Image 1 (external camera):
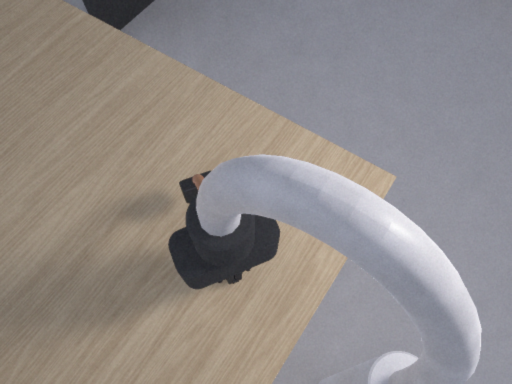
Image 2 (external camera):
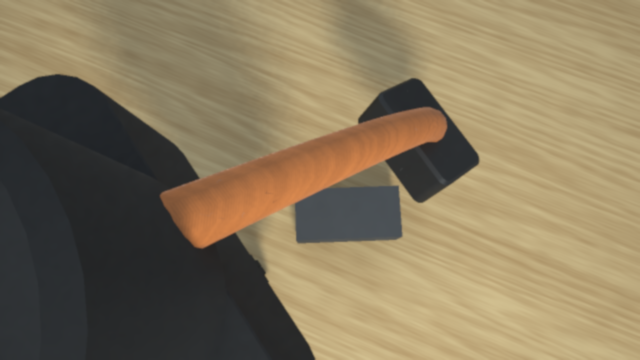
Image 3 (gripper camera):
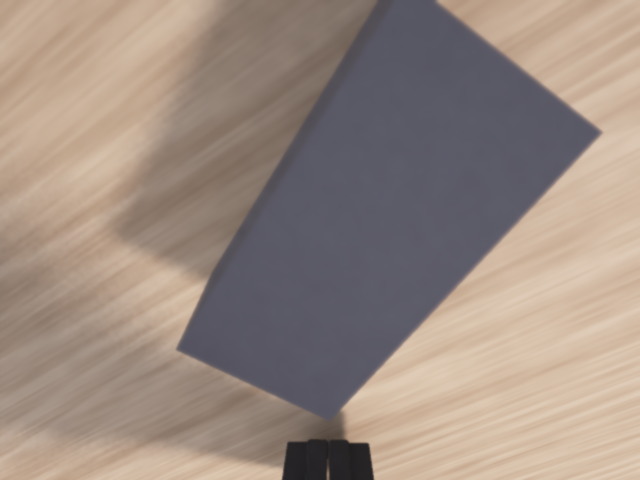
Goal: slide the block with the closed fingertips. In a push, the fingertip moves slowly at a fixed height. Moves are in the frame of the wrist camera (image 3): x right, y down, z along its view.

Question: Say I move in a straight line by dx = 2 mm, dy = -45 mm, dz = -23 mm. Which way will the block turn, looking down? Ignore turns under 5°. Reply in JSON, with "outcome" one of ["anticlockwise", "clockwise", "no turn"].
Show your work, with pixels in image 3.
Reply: The push goes from (328, 469) to (340, 316).
In image 3, it goes mostly up.
The center of mass is at (354, 221). Projected to the push's height, it's at (353, 209).
The push's line passes through the center of mass.
Pushing up, through the center of mass, slides it with almost no turn.
Answer: {"outcome": "no turn"}
